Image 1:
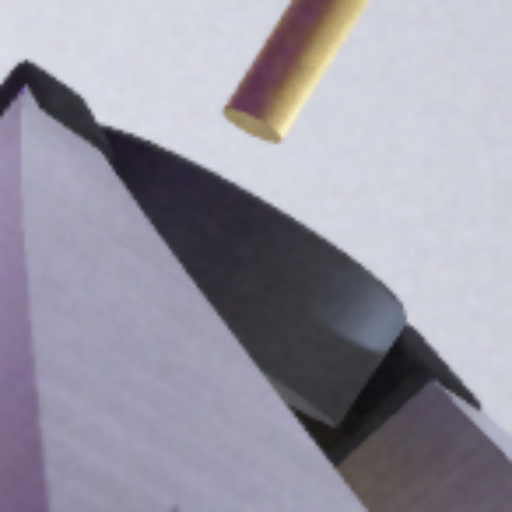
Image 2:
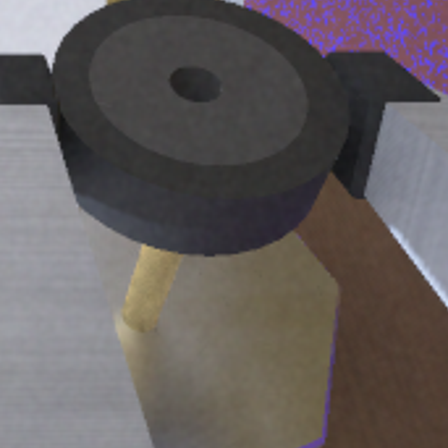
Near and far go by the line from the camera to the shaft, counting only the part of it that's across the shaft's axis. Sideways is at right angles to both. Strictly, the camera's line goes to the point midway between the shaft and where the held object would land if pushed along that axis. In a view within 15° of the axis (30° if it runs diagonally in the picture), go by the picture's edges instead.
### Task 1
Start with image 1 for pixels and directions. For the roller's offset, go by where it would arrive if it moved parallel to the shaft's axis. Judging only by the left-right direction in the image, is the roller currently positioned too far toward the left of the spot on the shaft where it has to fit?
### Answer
No
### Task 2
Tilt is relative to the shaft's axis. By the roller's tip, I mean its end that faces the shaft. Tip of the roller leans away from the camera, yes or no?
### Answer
No
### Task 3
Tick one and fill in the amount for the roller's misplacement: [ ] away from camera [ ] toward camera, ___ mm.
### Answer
Away from camera, 1.6 mm
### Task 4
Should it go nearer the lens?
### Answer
Yes
